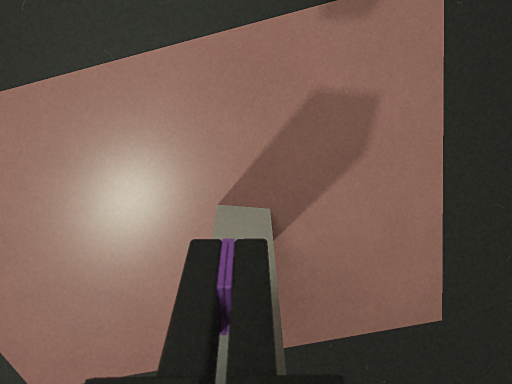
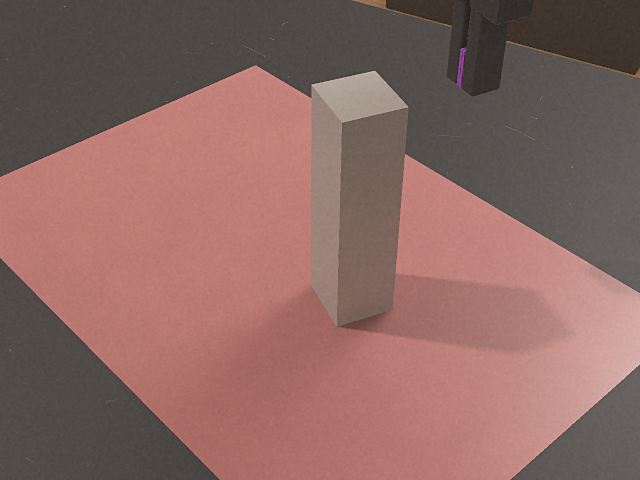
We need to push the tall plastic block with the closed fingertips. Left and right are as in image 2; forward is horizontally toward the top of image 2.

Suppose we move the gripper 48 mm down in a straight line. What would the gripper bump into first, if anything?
Nothing
